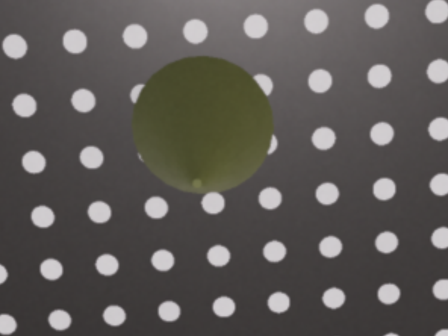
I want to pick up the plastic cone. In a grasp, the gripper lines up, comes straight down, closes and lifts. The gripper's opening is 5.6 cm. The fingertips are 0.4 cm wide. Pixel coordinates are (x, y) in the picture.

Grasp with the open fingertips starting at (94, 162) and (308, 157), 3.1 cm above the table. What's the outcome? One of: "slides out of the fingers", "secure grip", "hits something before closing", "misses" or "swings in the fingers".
secure grip
